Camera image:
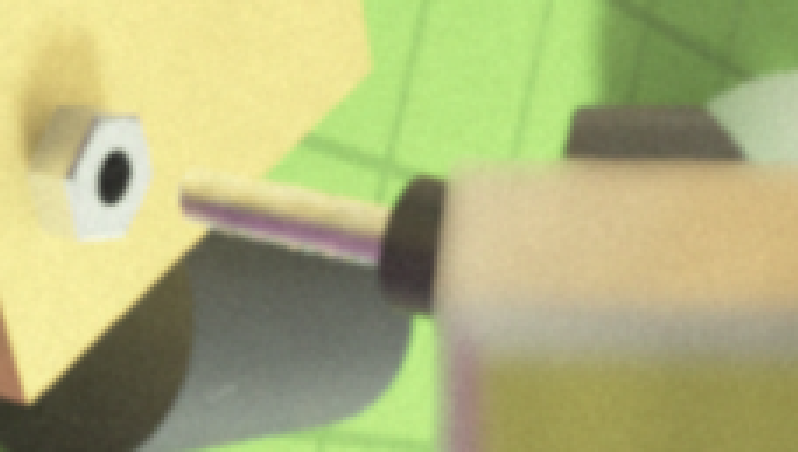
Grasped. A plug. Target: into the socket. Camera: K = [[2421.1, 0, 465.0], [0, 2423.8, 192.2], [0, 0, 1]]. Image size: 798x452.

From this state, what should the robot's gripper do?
It's lined up and straight, so guide it straight in.
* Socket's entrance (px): [113, 177]
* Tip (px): [188, 193]
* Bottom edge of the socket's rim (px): [107, 207]
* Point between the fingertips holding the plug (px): [636, 261]
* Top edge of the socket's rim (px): [120, 147]
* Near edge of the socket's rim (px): [96, 173]
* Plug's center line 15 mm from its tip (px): [374, 234]
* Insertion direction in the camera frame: [-0.87, -0.18, 0.46]
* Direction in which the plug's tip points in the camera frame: [-0.88, -0.18, 0.43]
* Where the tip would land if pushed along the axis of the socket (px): [114, 177]
